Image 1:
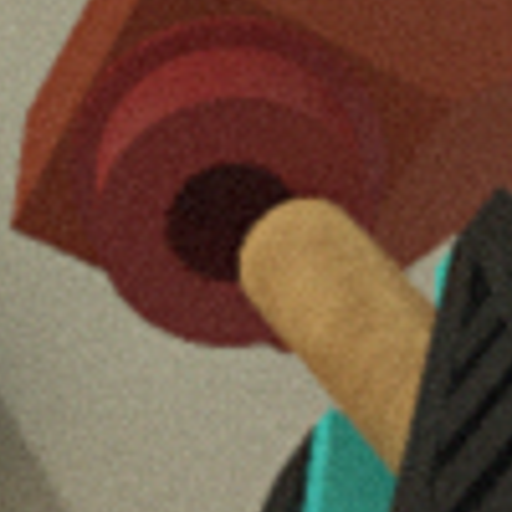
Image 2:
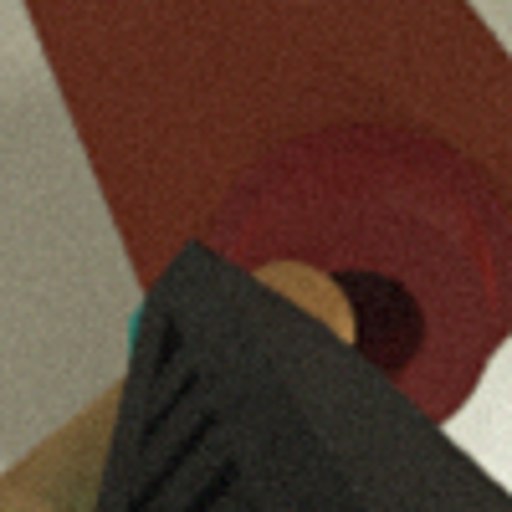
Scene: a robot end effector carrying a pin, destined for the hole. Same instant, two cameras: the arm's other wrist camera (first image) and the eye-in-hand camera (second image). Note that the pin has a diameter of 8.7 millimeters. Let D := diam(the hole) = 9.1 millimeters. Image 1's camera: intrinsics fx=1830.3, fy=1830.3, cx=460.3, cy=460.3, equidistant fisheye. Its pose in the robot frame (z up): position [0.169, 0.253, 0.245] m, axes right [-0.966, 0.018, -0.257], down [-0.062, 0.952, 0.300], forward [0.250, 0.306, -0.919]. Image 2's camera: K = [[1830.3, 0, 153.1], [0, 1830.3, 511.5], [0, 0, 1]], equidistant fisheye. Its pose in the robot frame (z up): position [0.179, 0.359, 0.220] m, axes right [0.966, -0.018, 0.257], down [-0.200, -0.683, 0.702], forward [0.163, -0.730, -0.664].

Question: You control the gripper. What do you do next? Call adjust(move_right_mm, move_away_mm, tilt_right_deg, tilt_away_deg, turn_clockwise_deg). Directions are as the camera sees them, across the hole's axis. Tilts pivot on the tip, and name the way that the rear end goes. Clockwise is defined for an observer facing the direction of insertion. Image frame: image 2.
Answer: adjust(4.3, 1.0, 18, 0, 0)
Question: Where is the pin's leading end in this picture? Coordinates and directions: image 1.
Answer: (298, 257)
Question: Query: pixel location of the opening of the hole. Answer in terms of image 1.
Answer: (234, 226)
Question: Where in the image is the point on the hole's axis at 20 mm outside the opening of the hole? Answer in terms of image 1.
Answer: (252, 373)
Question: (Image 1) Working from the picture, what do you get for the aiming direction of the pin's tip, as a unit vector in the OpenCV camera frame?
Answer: [-0.46, -0.52, 0.72]
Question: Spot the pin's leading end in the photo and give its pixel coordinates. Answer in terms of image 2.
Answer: (294, 321)
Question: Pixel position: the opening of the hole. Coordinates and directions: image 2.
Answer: (356, 330)
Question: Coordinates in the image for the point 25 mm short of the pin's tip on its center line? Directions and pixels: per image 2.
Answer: (121, 474)
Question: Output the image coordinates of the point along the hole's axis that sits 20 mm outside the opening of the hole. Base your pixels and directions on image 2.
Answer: (335, 472)
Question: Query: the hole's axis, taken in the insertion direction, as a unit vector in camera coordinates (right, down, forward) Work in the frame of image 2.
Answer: [0.16, -0.51, 0.84]
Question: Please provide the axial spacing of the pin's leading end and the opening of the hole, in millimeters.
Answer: 2 mm
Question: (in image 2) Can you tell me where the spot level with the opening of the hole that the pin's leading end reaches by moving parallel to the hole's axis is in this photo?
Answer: (297, 306)
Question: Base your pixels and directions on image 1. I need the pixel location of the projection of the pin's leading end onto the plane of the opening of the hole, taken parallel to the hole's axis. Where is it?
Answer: (295, 240)
